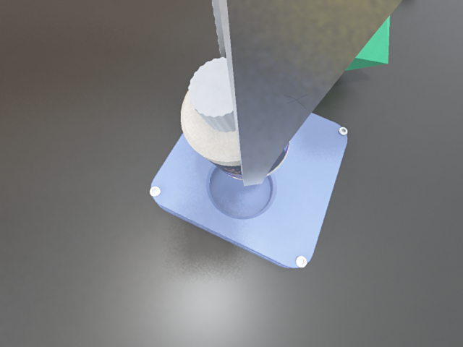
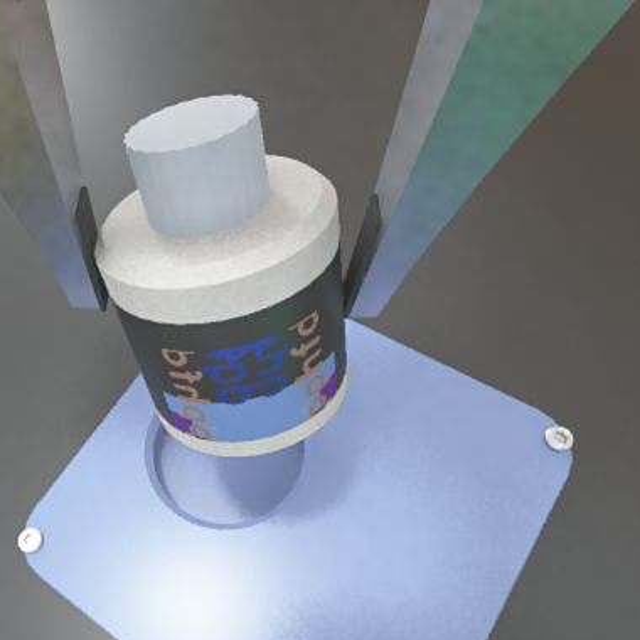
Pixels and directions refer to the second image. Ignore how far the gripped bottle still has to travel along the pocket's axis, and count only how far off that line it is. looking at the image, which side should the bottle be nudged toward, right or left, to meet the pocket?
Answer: left
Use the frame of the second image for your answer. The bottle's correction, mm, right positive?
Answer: -7.9 mm
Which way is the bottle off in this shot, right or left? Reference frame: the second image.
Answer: It's off to the right.
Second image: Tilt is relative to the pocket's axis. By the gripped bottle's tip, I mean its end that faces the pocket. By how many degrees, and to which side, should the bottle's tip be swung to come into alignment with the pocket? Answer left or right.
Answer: 2 degrees, left
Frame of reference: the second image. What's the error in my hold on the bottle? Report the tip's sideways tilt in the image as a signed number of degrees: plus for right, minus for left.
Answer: 2°
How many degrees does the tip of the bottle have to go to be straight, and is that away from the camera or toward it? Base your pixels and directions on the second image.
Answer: 22°, away from the camera
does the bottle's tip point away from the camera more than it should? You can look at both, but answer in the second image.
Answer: no
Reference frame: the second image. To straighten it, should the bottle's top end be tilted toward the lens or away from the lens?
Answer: Toward the lens, 22 degrees.
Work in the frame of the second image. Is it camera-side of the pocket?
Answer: Yes.
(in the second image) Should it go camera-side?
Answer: No.
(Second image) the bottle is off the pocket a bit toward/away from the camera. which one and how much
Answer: toward, 2.7 mm
